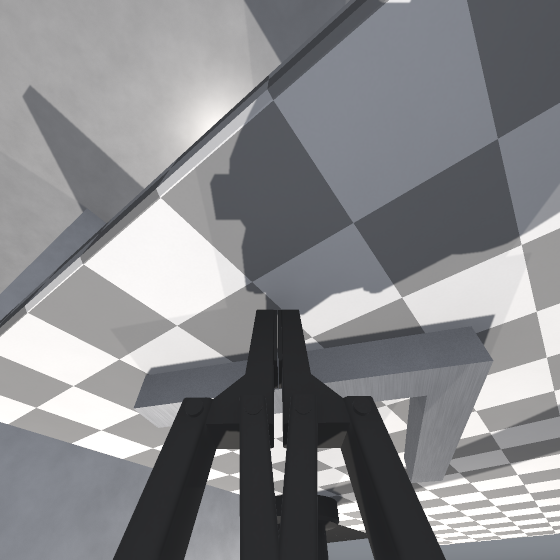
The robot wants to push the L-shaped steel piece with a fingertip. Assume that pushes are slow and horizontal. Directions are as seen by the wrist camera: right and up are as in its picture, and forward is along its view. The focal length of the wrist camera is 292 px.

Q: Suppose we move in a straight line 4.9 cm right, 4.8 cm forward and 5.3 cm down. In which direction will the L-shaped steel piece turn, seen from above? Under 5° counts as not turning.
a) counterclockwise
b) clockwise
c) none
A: c

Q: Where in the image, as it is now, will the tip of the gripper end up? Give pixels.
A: [369, 410]

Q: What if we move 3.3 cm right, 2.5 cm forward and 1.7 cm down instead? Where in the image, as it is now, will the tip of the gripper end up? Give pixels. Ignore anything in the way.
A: [350, 354]

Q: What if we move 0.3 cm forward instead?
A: [277, 324]

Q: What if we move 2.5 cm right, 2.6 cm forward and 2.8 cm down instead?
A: [331, 376]

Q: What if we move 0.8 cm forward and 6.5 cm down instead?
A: [277, 484]
